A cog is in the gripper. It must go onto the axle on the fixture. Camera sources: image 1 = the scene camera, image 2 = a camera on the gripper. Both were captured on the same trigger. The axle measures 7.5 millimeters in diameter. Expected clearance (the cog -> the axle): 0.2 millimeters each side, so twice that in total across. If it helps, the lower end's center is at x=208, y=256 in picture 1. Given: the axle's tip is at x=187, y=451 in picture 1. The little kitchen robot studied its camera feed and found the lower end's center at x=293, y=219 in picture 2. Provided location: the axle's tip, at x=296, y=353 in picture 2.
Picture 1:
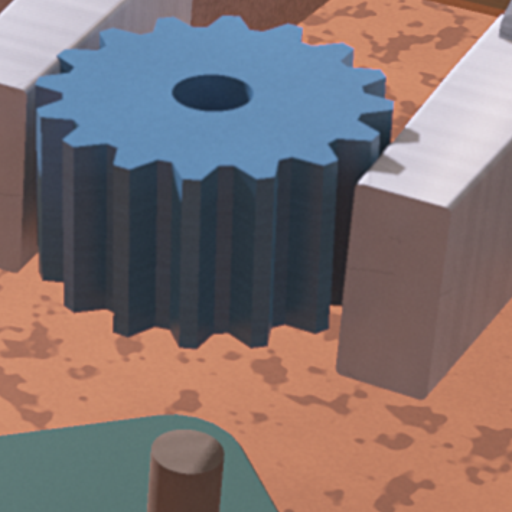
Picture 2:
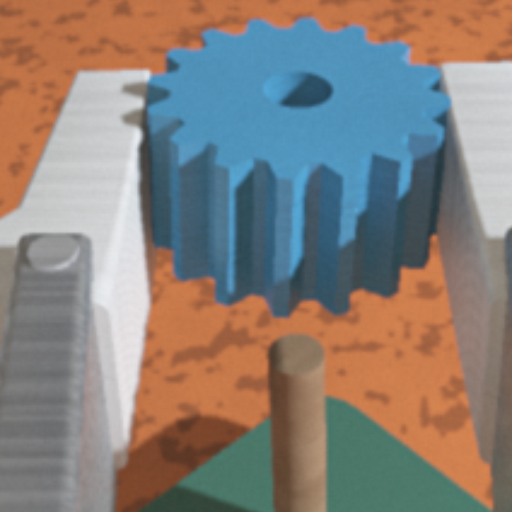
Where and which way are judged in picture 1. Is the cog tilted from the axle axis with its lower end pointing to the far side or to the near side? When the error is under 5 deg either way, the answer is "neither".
neither

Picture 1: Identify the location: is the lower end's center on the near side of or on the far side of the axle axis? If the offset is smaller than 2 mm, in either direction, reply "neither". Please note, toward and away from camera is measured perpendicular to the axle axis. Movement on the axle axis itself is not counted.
neither

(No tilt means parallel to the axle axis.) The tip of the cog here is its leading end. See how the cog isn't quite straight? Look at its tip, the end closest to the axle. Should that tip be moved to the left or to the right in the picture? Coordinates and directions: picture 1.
Left

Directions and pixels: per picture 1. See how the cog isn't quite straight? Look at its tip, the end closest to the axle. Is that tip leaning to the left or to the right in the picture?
Right

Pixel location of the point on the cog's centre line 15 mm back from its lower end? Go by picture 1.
x=211, y=122

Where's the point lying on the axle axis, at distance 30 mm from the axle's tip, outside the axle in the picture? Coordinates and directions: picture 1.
x=207, y=203

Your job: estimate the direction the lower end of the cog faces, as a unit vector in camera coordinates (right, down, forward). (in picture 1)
[0.04, 0.88, 0.47]

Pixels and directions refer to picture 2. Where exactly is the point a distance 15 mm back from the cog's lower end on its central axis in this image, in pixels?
x=297, y=113

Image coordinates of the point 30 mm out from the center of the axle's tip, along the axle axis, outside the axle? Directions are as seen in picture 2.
x=291, y=164

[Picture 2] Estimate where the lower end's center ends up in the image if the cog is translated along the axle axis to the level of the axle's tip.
x=296, y=362

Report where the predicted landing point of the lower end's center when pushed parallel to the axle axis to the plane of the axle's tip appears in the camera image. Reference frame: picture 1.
x=193, y=443
